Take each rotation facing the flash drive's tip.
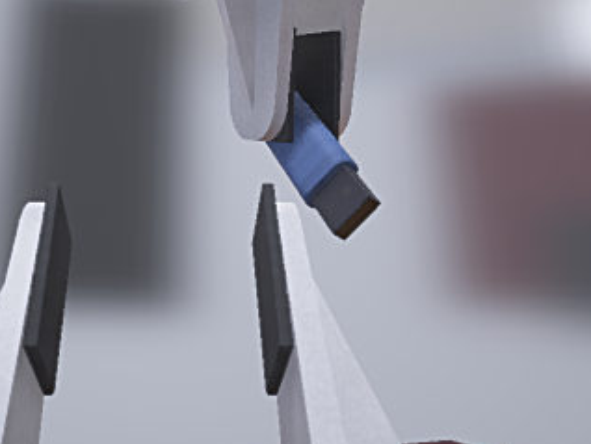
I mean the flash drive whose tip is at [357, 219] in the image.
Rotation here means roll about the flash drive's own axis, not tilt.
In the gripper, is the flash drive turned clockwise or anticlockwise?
Clockwise
